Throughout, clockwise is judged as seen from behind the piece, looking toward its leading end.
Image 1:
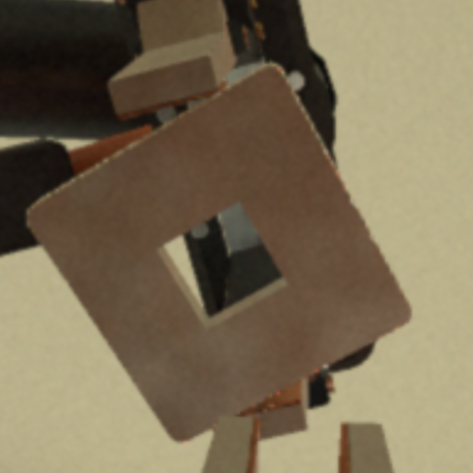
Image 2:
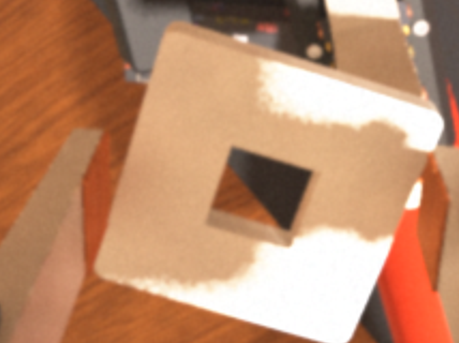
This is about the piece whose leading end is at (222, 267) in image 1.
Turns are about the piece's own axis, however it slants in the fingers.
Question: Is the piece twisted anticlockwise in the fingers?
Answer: no
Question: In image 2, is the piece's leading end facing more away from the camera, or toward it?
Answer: away
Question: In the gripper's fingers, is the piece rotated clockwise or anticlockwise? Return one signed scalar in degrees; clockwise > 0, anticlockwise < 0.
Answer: 16
